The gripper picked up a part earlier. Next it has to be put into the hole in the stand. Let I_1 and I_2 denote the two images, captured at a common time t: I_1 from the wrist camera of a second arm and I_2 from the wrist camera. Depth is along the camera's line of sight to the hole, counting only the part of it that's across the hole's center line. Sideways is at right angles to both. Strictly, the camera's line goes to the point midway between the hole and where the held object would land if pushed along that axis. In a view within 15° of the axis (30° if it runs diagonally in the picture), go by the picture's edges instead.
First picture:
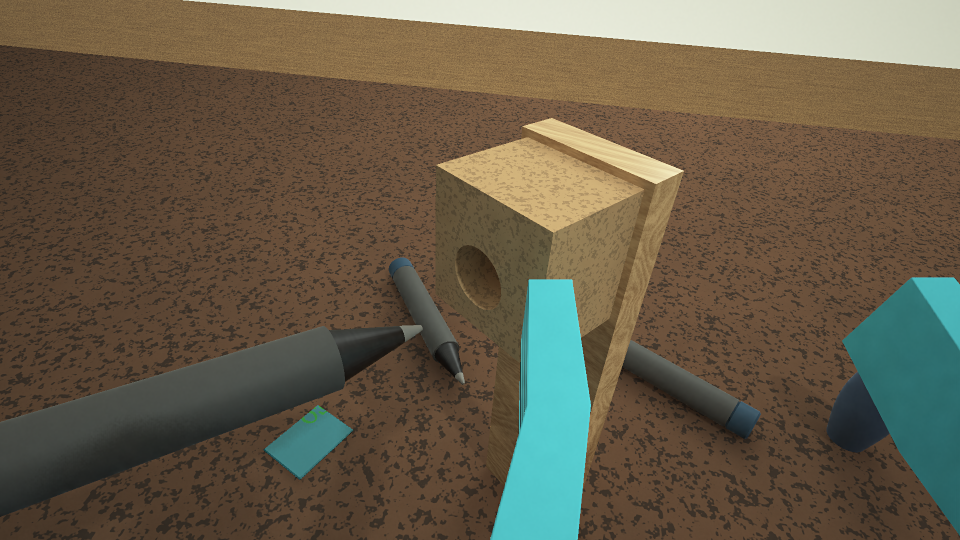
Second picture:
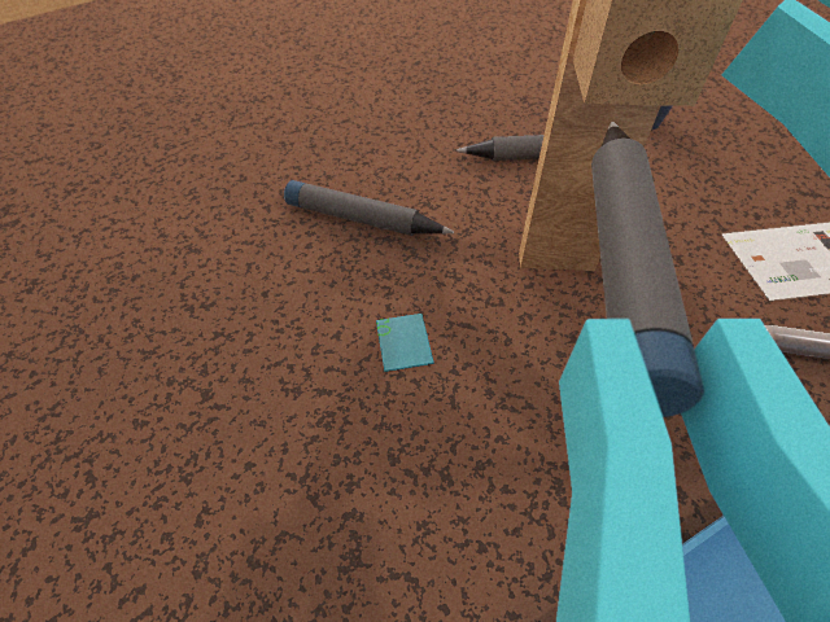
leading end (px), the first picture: [421, 327]
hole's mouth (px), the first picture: [477, 278]
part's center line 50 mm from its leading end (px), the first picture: [225, 393]
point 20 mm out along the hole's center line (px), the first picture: [413, 309]
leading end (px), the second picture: [612, 124]
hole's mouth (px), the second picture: [649, 58]
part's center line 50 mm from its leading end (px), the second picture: [626, 207]
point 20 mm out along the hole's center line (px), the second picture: [663, 89]
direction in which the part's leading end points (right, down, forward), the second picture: [0.18, -0.73, 0.66]
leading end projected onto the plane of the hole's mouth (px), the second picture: [606, 106]
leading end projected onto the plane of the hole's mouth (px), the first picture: [453, 311]
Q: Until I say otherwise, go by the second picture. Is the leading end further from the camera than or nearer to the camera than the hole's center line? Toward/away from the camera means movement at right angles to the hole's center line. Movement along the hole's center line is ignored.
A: further
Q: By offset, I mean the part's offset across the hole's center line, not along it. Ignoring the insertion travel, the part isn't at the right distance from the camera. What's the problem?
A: It's too far from the camera.
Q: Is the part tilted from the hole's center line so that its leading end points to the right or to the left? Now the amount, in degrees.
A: right, 3 deg
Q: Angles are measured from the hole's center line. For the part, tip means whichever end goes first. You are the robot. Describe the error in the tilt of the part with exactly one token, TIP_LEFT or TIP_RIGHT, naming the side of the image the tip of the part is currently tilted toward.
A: TIP_RIGHT
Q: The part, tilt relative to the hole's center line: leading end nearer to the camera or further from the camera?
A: further
